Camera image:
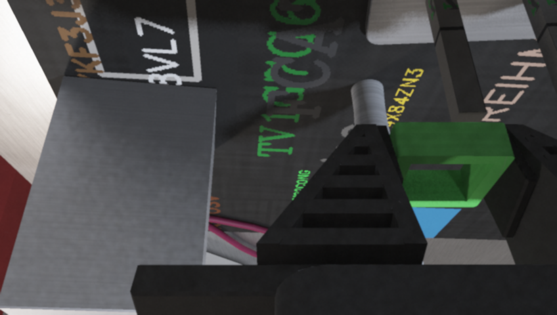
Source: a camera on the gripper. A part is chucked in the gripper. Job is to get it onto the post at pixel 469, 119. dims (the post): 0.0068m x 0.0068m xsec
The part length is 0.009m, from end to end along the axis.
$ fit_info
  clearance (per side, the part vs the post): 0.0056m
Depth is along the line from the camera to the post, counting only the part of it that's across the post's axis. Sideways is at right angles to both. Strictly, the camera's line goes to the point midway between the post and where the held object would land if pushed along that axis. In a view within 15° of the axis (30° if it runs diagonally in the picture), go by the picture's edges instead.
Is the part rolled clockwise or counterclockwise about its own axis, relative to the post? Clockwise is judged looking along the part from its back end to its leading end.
clockwise

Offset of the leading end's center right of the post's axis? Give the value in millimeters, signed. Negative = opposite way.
-10

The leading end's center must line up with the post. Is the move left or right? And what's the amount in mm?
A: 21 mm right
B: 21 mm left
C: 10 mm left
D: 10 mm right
D

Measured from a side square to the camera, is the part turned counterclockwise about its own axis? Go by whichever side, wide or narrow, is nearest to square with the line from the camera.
no

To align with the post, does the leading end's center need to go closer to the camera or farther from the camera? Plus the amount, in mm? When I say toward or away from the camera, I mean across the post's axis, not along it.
8 mm farther

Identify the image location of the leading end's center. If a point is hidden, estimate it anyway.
(434,151)

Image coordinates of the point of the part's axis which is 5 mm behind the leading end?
(438,169)

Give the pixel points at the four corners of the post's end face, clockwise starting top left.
(459,112), (486,111), (478,126), (452,127)

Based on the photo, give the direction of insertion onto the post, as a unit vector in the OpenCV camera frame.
[0.00, -0.86, 0.51]

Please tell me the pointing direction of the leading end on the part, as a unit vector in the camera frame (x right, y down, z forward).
[0.00, -0.85, 0.52]

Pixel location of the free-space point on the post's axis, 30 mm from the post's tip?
(495,227)

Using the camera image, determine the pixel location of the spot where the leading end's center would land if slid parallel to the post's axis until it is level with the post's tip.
(427,112)

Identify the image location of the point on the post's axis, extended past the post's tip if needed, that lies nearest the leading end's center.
(478,158)
